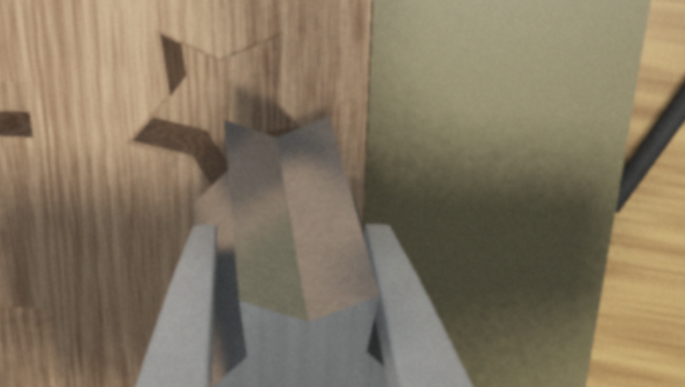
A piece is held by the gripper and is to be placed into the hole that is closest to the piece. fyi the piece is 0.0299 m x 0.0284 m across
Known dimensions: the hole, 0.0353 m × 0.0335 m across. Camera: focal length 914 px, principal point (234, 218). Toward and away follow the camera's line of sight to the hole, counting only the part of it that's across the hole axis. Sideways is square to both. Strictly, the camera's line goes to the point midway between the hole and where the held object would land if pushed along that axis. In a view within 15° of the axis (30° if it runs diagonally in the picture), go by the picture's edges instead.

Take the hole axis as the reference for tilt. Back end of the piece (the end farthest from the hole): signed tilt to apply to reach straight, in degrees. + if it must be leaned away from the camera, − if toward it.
-5°
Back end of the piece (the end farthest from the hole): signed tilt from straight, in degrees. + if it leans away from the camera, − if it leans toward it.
5°
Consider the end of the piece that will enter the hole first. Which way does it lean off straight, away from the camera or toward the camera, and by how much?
Toward the camera, 5°
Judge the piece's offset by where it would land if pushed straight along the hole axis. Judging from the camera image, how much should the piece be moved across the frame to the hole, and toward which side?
14 mm toward the left
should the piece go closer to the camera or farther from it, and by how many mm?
closer to the camera, 5 mm
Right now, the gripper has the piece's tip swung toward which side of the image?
Left
